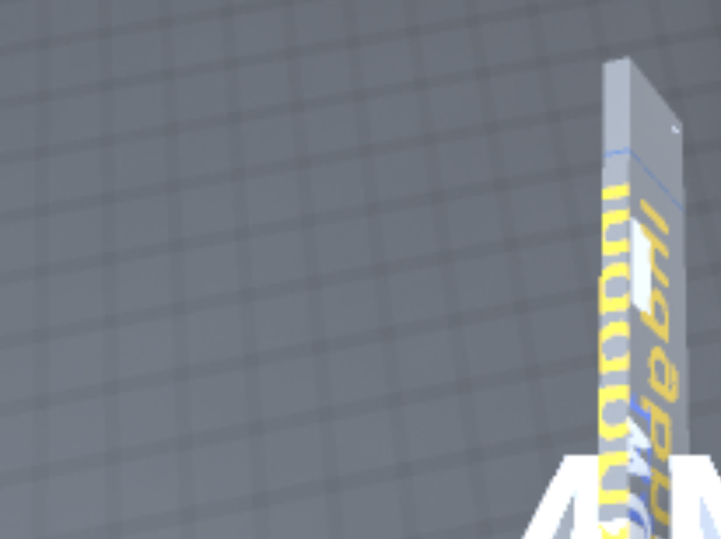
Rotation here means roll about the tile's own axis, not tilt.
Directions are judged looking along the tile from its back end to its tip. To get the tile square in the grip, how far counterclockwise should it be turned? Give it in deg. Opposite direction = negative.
-23
